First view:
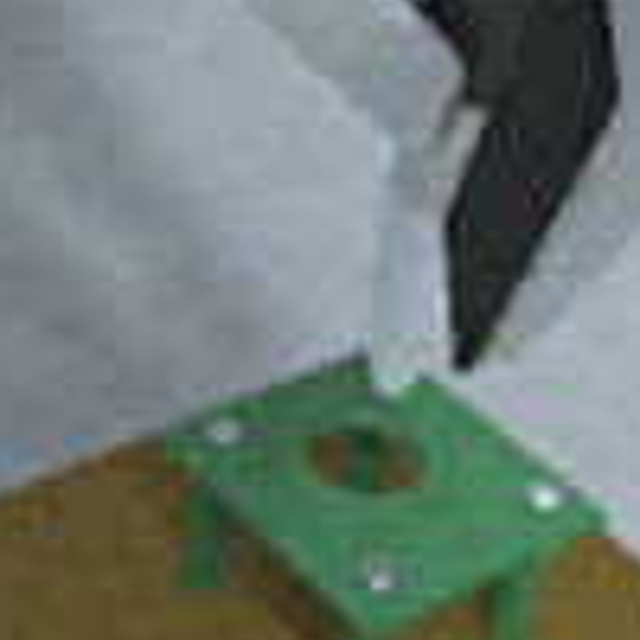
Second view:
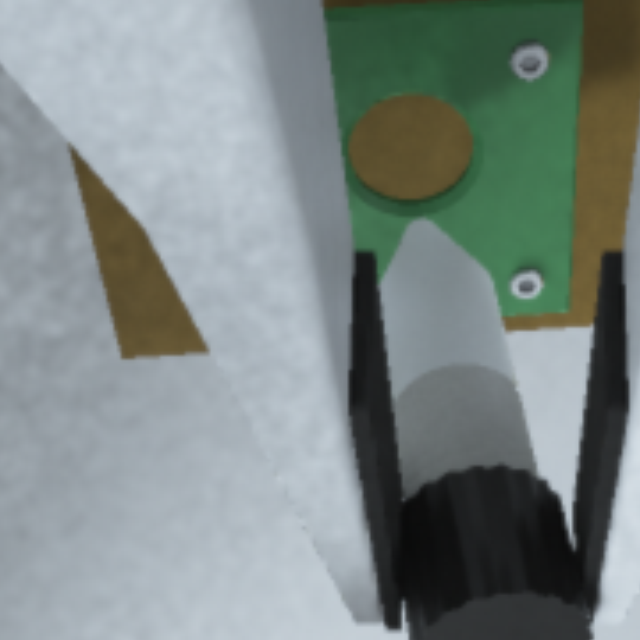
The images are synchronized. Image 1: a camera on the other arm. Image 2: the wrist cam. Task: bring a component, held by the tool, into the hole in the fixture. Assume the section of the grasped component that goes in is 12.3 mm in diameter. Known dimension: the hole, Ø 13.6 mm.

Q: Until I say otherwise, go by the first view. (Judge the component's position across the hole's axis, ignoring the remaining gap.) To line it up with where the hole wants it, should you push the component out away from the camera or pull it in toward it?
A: Push out
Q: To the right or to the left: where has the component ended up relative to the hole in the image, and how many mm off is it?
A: To the right, 1.4 mm
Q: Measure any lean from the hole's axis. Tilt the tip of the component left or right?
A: Right
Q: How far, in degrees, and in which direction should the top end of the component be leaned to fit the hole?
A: 4° to the left
